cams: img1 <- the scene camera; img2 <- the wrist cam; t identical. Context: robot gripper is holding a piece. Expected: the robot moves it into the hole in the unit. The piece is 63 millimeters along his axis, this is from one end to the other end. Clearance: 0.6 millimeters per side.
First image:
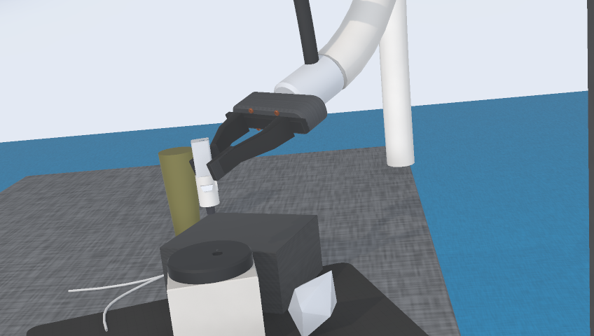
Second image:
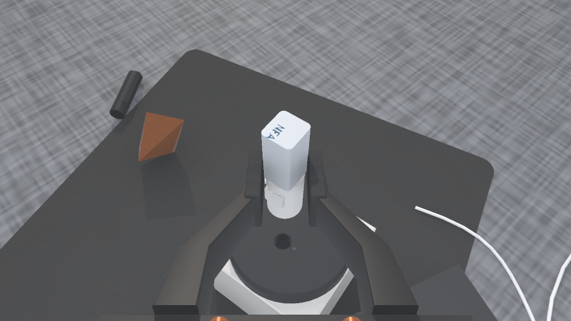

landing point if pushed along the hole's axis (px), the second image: (284, 240)
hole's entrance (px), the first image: (217, 253)
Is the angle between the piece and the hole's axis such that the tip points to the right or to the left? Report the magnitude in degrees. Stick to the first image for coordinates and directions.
right, 1.1°
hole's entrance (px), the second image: (282, 241)
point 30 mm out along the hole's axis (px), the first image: (212, 219)
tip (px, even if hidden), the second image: (284, 211)
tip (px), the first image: (211, 213)
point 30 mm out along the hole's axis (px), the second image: (282, 217)
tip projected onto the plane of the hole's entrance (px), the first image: (216, 253)
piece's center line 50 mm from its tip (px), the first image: (202, 155)
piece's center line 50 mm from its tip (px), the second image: (285, 150)
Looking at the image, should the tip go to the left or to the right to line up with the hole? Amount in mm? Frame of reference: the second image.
left, 1 mm
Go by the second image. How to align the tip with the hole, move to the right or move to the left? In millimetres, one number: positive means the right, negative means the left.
-1
